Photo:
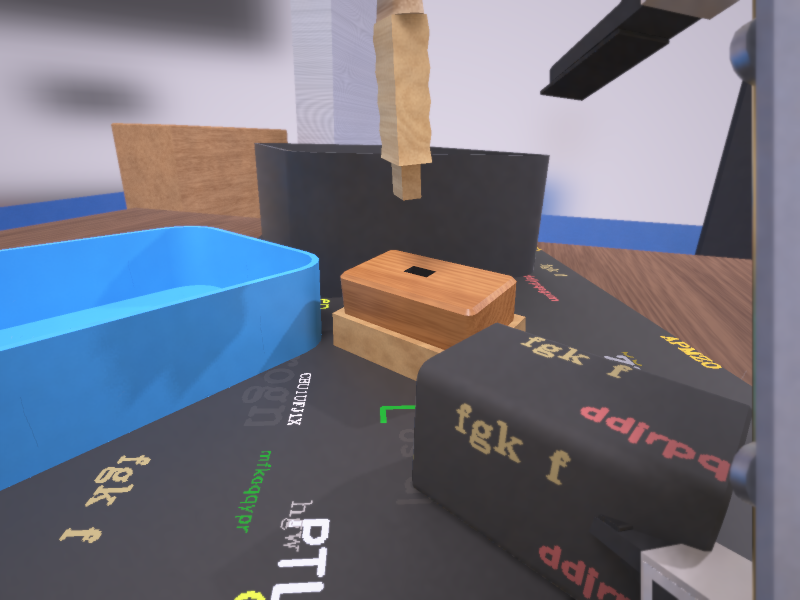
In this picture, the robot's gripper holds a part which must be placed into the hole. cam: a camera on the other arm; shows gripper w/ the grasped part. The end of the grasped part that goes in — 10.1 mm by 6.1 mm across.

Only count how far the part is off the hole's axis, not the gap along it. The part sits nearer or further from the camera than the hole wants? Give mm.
Nearer, 3.4 mm.

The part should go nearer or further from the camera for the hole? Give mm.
Further, 3.4 mm.

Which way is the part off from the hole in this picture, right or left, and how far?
Left, 3.3 mm

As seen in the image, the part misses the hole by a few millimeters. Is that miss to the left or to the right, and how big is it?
To the left, 3.3 mm

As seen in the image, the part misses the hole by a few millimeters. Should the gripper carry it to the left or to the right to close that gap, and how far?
To the right, 3.3 mm
